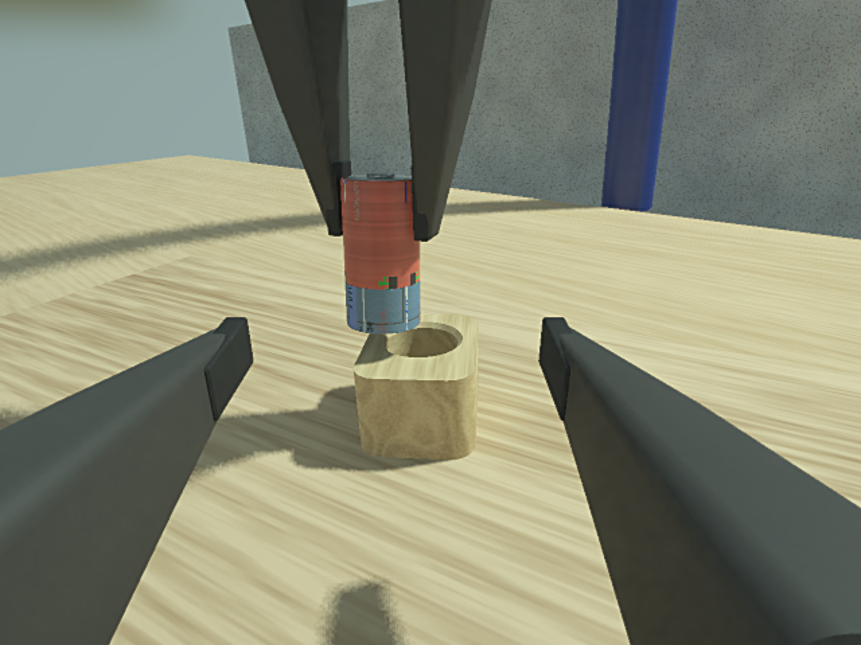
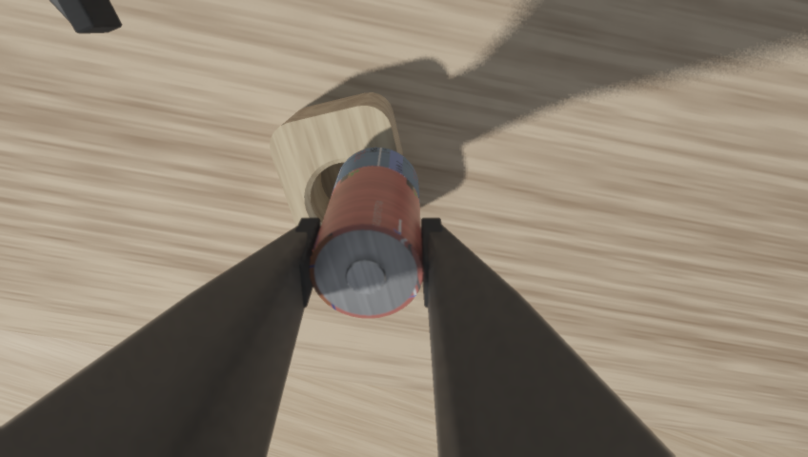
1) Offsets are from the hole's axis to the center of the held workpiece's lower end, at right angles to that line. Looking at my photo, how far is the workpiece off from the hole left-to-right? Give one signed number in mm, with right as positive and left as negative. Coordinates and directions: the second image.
+8 mm
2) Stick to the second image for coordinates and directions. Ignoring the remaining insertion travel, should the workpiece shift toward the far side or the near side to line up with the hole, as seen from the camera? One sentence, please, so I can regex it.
It should shift toward the far side.
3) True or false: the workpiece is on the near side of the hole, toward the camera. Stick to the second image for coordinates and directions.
True
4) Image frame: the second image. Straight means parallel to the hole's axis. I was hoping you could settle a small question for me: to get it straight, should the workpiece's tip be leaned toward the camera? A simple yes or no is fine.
No
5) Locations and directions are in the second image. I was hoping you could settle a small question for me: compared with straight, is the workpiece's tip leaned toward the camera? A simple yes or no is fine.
Yes
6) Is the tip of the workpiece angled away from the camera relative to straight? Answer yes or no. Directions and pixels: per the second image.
no
